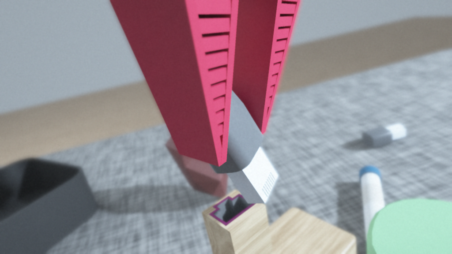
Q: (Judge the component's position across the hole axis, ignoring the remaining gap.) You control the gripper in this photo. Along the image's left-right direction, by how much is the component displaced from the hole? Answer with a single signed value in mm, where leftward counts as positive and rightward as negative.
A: -11.1 mm
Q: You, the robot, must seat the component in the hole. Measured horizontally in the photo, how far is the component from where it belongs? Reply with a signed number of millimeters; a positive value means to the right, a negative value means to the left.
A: +11.1 mm
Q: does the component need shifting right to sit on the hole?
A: no
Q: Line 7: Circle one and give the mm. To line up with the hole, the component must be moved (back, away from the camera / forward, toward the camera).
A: Back, away from the camera, 4.6 mm
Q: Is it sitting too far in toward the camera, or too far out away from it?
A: Too far in toward the camera
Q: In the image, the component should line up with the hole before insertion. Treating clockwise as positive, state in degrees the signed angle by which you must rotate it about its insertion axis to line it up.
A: +18°
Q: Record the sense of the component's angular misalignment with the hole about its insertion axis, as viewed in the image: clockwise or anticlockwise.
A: anticlockwise
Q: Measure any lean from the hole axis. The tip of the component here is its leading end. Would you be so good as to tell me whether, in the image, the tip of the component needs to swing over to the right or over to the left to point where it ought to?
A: It needs to swing 21° over to the left.
